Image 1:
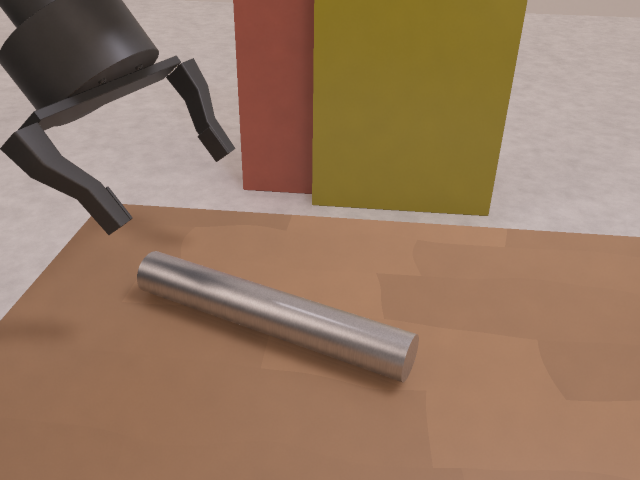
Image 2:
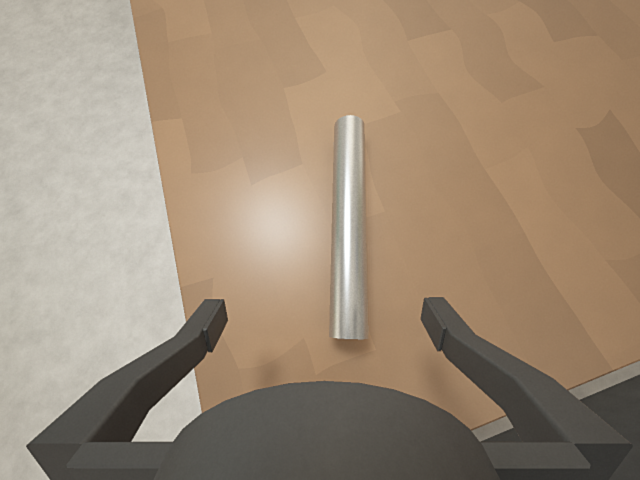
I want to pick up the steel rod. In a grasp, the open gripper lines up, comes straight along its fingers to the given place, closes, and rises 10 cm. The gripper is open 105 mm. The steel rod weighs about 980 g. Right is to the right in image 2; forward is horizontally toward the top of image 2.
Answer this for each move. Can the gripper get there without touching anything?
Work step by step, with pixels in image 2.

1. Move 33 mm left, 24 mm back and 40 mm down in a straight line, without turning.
Path of the gripper's tip: (323, 309) to (274, 348)
Height above the table: 76 mm to 36 mm
Nothing is in the way.
Answer: Yes
